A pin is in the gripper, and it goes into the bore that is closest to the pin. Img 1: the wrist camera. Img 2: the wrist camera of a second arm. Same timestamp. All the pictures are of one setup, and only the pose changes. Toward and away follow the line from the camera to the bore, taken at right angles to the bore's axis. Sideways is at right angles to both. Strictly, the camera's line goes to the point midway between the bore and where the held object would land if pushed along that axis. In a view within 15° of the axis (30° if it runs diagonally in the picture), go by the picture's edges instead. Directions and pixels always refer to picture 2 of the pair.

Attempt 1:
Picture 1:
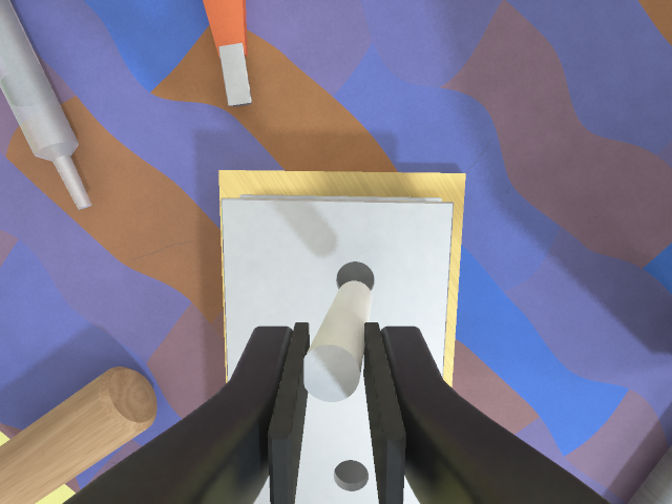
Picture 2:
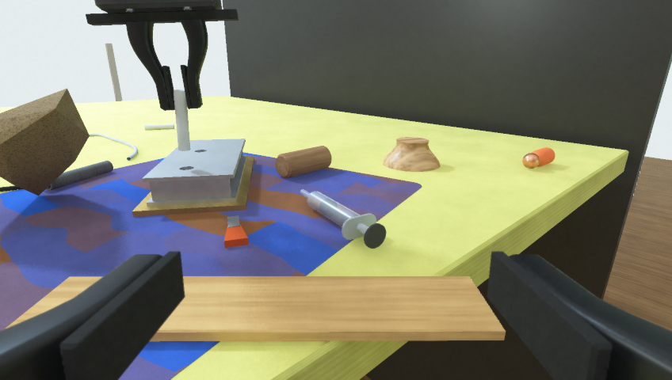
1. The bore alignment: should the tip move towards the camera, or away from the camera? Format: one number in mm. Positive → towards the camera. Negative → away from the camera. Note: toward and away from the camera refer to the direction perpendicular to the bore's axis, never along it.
0.8

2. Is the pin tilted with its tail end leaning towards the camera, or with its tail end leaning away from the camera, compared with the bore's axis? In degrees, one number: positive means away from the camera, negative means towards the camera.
-3

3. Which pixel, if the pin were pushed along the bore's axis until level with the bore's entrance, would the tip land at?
(186, 167)

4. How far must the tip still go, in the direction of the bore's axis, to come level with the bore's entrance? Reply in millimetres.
14.0 mm

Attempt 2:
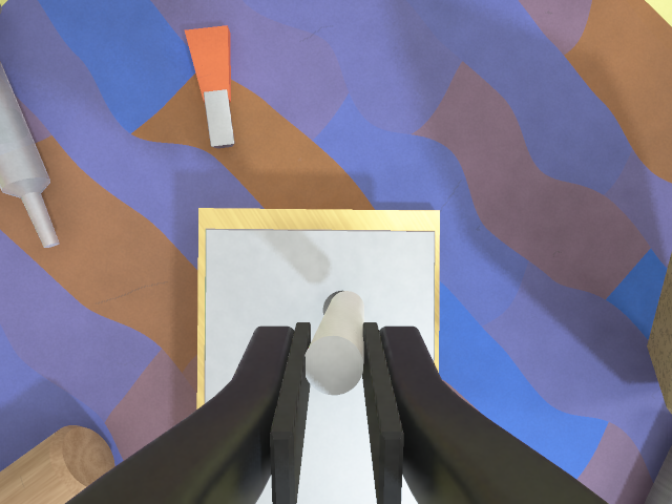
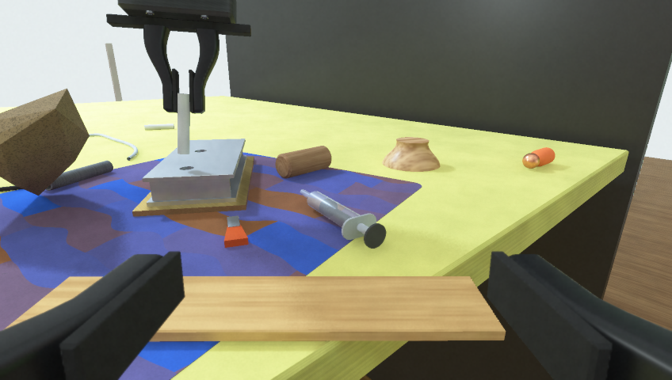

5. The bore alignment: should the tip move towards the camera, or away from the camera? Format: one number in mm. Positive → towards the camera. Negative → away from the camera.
-1.8

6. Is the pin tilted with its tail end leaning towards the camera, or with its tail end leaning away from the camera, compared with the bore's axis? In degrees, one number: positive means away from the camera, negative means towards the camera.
1

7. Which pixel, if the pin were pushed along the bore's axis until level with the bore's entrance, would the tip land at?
(185, 168)

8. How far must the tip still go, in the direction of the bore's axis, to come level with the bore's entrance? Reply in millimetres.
11.8 mm

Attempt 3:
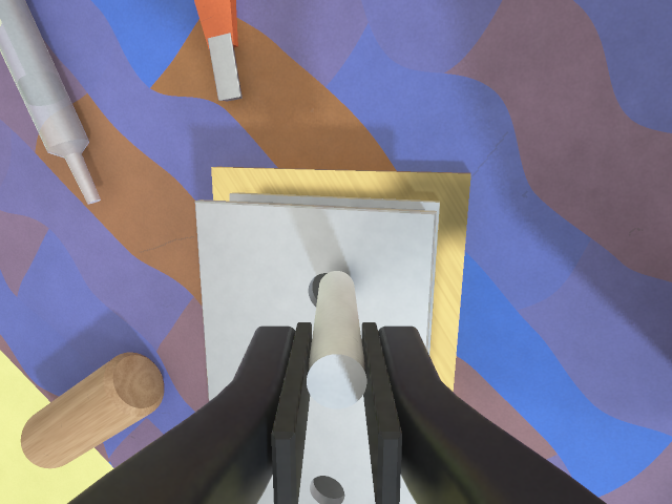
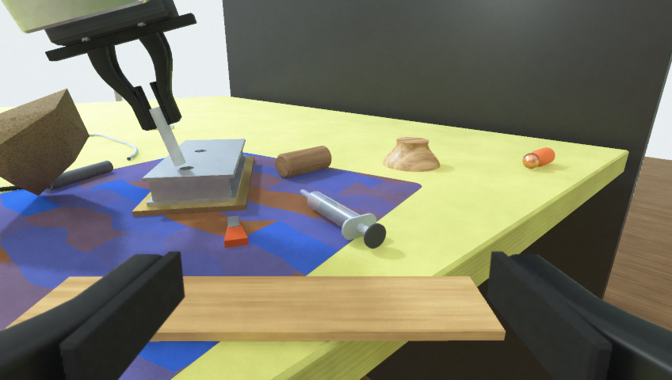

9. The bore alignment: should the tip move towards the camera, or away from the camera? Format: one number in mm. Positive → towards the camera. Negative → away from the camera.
-2.1

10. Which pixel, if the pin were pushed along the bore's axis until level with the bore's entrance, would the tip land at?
(181, 169)

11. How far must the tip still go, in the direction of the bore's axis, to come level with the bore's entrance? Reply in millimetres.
4.0 mm

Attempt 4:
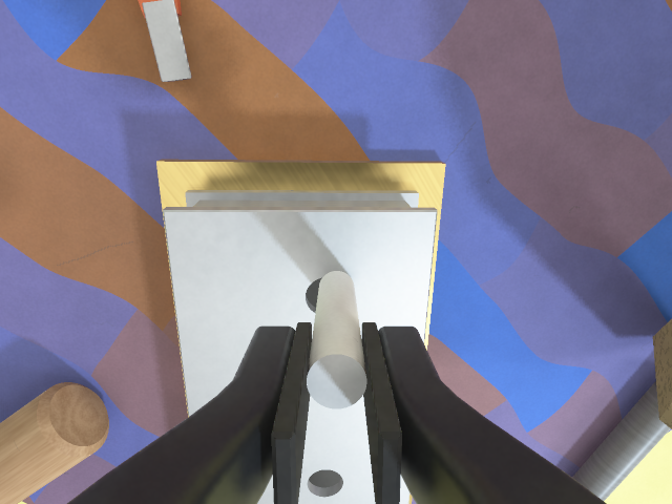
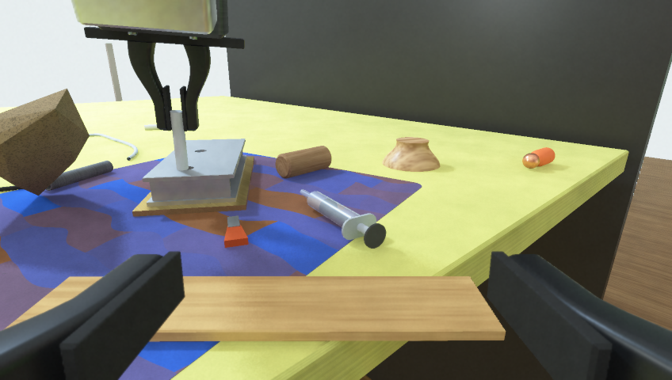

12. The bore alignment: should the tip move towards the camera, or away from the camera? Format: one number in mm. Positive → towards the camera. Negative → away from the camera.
-2.1

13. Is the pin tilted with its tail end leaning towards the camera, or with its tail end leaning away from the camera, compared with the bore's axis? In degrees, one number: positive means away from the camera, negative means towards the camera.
-8

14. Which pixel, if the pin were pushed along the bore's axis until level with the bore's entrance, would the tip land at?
(182, 169)

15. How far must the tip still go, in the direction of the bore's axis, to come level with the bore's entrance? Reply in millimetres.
0.7 mm
